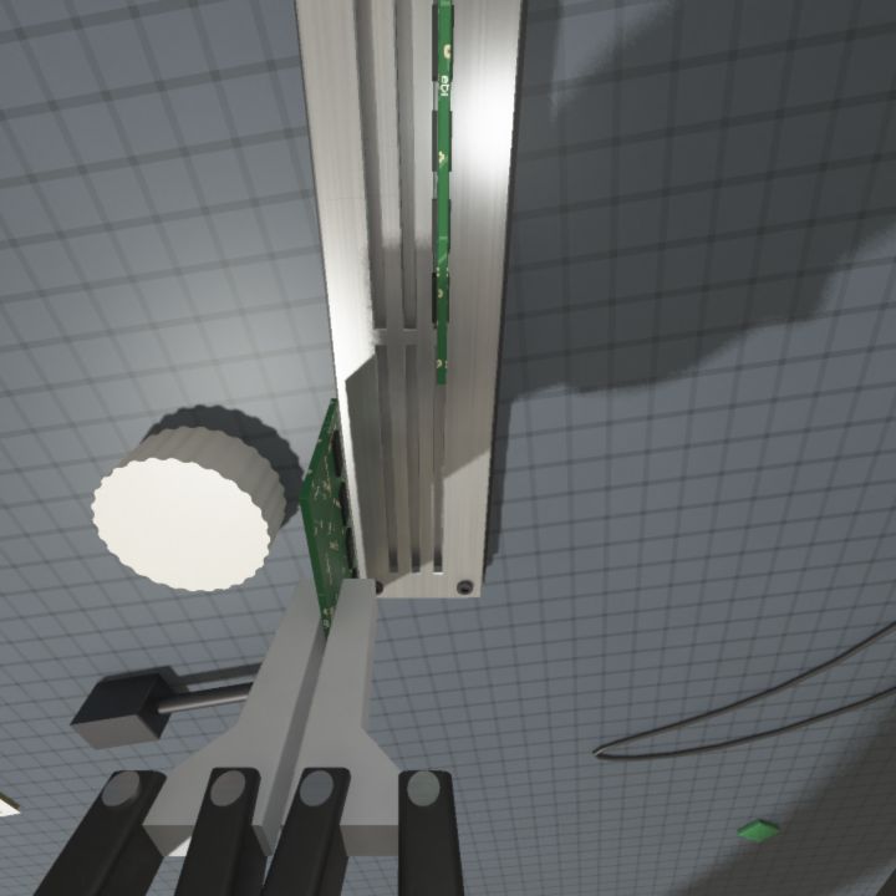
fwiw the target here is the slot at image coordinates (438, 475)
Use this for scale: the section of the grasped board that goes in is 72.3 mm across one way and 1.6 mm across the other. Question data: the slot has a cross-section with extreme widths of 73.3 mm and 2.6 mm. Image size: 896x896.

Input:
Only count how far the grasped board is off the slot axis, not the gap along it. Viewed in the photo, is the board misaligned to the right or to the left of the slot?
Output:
Left

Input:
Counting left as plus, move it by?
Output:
-22.8 mm

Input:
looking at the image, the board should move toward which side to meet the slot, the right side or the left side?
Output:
the right side

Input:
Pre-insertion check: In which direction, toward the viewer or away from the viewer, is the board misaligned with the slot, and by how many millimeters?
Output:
Away from the viewer, 13.8 mm

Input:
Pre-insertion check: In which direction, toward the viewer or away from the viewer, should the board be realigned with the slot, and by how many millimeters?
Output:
Toward the viewer, 13.8 mm

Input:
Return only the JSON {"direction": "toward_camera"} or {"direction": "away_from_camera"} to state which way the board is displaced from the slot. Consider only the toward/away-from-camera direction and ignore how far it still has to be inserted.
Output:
{"direction": "away_from_camera"}

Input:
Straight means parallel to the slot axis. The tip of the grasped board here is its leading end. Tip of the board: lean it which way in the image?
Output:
Right

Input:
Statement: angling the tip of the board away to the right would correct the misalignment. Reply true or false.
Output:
true

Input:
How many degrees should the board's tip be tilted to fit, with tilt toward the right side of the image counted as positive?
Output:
3°
